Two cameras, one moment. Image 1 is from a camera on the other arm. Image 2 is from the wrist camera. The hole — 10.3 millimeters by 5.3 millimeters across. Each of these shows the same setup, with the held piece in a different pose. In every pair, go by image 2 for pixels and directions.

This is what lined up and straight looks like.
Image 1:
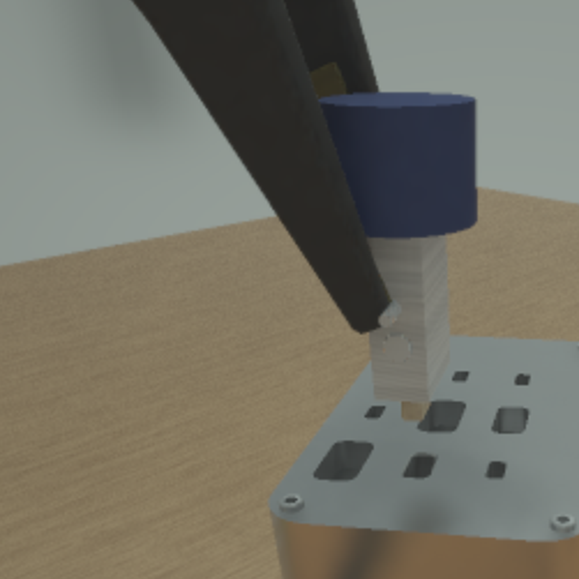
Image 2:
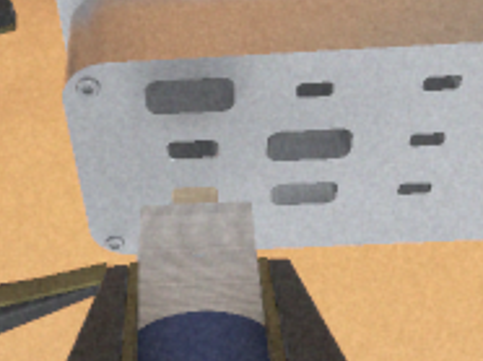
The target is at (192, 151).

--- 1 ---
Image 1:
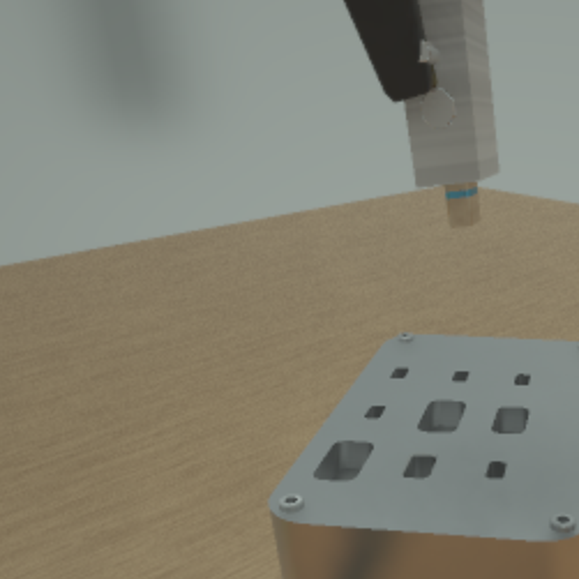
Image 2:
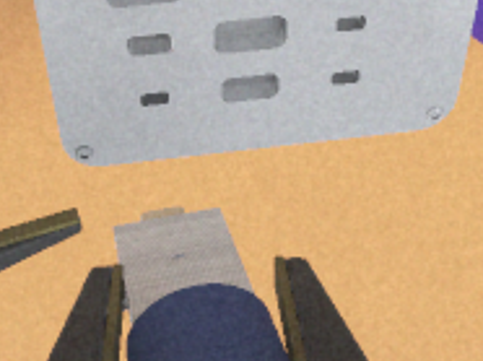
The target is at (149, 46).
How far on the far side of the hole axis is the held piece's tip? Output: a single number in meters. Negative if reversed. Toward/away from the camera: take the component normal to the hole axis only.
0.011

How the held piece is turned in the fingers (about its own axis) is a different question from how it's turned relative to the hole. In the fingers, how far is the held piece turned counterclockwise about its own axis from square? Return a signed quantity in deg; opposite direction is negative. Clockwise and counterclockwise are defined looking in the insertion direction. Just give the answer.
1.3

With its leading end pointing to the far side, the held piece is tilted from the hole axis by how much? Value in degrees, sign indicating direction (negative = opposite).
6.8

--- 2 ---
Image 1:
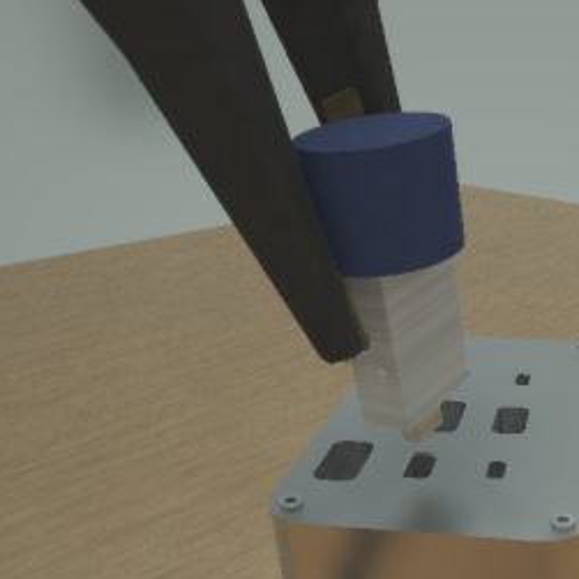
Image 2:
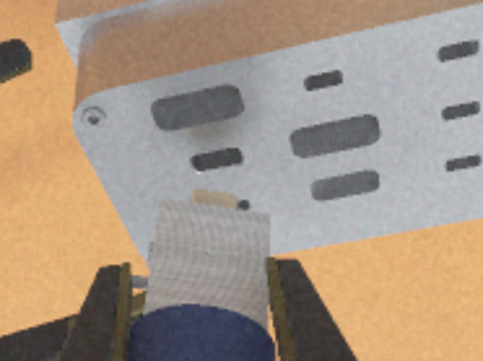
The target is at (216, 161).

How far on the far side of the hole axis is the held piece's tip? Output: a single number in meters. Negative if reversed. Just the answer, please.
0.002

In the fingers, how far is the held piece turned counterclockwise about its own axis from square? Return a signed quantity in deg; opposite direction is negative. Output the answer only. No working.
-8.7

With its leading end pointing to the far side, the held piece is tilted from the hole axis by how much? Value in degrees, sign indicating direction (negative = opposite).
3.5
